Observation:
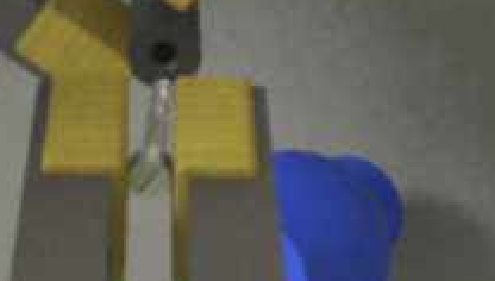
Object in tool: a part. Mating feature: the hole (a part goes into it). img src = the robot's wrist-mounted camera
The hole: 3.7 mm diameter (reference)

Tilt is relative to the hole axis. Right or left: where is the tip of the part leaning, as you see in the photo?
right
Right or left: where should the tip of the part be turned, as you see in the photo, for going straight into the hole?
left
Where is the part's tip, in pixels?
(163, 88)
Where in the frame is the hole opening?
(164, 56)
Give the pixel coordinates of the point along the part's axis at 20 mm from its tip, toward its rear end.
(151, 166)
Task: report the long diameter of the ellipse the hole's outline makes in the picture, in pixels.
25 px
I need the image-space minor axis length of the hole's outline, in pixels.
23 px
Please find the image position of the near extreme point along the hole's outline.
(164, 44)
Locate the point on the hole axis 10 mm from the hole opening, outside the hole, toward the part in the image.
(164, 89)
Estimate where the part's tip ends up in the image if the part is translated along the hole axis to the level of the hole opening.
(163, 56)
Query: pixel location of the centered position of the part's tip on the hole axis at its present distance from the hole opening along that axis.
(164, 88)
